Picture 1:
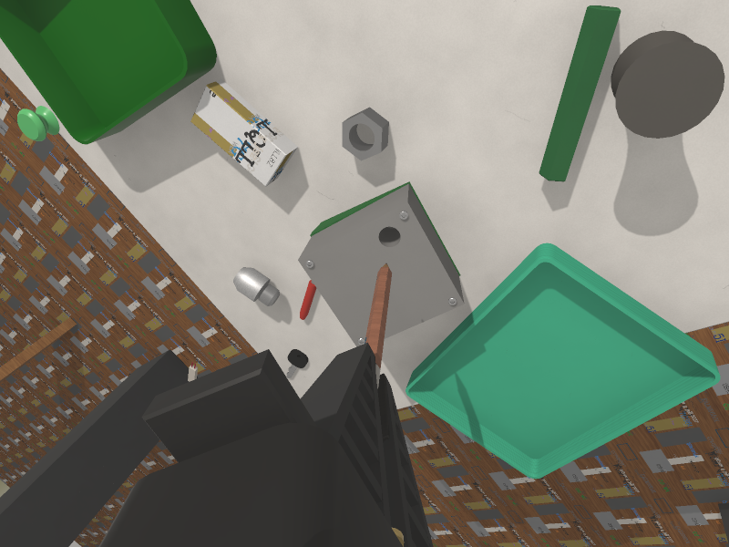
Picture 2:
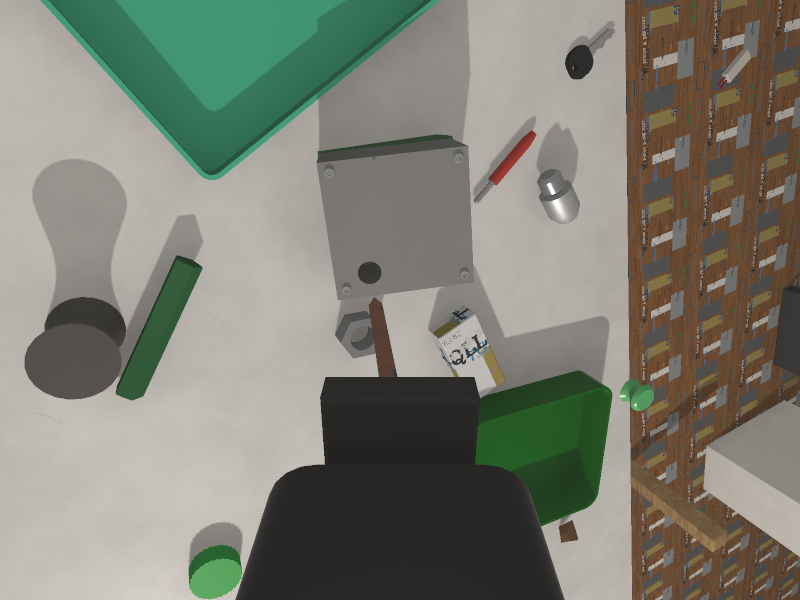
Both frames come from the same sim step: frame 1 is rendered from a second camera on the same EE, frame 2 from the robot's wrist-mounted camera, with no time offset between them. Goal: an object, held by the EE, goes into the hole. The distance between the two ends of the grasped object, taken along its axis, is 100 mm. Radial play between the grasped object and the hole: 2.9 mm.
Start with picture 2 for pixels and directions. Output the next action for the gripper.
It's lined up and straight, so slide it straight in.
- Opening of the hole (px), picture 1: [389, 237]
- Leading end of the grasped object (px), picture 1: [386, 263]
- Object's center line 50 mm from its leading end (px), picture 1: [378, 311]
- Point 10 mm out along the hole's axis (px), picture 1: [388, 243]
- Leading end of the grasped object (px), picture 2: [374, 297]
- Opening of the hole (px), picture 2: [369, 272]
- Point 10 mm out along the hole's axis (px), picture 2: [370, 279]
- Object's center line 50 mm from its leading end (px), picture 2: [382, 347]
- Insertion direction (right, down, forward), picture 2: [-0.11, -0.38, 0.92]
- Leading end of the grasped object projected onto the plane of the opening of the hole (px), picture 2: [369, 271]
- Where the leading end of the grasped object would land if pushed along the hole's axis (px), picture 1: [390, 237]
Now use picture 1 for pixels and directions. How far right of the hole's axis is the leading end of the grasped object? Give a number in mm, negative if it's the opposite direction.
+0.4
